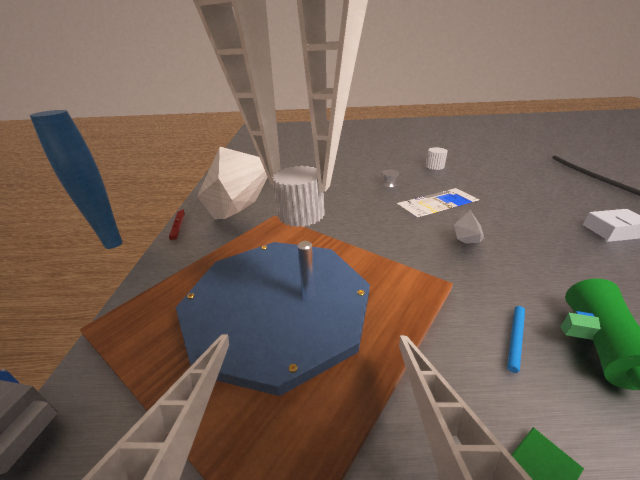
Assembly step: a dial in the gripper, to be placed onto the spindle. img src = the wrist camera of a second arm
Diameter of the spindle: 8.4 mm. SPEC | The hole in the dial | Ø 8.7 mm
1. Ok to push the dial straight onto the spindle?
Yes. It's lined up and straight, so slide it straight on.
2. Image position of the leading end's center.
(301, 214)
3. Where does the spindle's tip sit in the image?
(304, 243)
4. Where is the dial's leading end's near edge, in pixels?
(302, 225)
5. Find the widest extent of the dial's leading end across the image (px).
42 px
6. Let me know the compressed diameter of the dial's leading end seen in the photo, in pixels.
21 px
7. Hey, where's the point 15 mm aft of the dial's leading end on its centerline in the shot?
(298, 189)
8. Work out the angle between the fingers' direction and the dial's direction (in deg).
0°
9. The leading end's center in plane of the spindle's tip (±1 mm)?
no
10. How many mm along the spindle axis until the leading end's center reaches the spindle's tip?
19 mm
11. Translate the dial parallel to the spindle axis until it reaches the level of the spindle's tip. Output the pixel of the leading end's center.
(303, 243)
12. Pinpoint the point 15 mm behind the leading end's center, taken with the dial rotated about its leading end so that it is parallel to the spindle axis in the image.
(299, 189)
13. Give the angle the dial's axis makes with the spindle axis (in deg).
2°
